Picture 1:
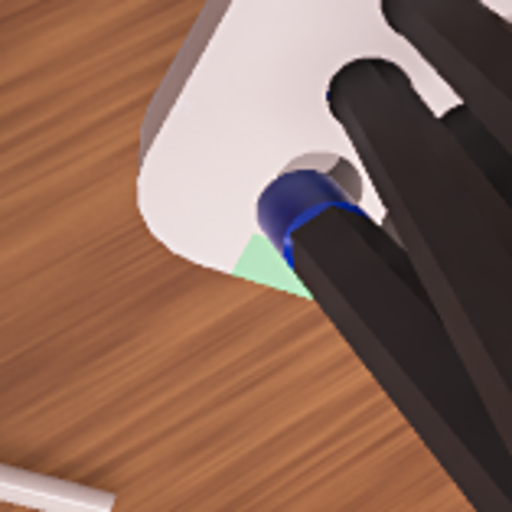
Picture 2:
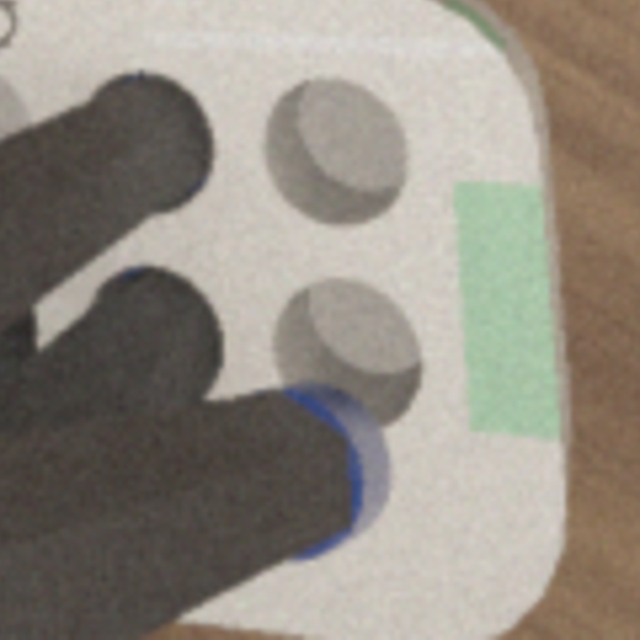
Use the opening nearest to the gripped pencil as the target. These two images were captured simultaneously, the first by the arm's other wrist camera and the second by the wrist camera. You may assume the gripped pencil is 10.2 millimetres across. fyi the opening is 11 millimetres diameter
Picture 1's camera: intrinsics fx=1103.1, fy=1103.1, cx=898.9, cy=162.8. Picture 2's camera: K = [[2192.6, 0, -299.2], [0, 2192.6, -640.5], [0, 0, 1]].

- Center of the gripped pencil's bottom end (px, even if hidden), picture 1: x=299, y=205
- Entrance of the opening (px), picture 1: x=319, y=189
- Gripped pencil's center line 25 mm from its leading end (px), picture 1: x=364, y=280
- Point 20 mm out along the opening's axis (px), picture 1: x=337, y=239
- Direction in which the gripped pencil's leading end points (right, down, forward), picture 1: [-0.66, -0.30, 0.69]
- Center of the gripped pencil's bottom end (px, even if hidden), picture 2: x=319, y=461
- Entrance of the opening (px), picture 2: x=347, y=355
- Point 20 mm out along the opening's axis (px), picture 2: x=315, y=413
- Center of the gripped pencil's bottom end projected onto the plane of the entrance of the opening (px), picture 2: x=341, y=416
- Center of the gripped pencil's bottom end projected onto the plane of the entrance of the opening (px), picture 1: x=288, y=173
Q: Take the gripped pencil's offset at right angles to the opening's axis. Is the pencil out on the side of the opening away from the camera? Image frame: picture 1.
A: No
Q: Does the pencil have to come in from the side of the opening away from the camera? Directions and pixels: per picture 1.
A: No
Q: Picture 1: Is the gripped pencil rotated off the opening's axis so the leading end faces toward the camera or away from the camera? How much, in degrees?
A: 4 degrees toward
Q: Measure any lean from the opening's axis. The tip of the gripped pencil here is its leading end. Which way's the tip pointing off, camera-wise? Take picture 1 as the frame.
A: Toward the camera.
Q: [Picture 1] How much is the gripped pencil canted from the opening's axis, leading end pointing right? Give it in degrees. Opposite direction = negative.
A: -9
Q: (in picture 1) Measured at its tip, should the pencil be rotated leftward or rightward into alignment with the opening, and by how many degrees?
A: Rightward, 9°
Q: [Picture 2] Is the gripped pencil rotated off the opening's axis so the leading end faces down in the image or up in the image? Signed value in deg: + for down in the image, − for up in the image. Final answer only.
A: 9
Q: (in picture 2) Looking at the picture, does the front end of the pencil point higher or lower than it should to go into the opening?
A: lower
